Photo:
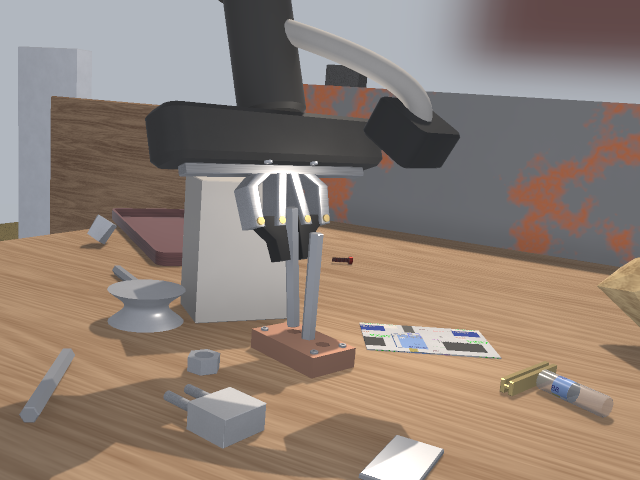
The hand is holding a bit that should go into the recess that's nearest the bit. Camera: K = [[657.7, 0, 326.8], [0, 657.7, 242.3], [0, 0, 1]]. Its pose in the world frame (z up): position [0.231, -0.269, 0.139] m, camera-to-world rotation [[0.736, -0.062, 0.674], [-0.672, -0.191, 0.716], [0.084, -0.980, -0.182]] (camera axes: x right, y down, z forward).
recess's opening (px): (294,331)
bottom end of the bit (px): (293,325)
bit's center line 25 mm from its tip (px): (292,286)
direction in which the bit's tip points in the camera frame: [0.00, 0.97, 0.23]
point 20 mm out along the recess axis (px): (296,299)
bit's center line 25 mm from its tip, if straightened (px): (296,285)
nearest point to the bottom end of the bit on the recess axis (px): (294,327)
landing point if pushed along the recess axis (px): (292,329)
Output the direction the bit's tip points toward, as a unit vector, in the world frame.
[0.10, -0.03, -0.99]
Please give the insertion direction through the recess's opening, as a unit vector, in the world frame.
[0.00, 0.00, -1.00]
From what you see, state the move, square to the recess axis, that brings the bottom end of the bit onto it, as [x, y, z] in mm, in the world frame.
[-1.4, -2.7, 0.0]
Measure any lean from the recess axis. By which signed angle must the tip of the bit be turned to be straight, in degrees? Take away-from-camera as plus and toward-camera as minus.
-3°
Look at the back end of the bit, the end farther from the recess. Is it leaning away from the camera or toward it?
Toward it
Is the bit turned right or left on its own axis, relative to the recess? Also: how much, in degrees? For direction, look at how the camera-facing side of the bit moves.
Hard to tell from this view: probably between 12° left and 23° right. A closer look or another angle would help.
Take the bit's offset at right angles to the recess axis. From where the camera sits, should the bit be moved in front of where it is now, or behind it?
in front
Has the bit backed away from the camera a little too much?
Yes
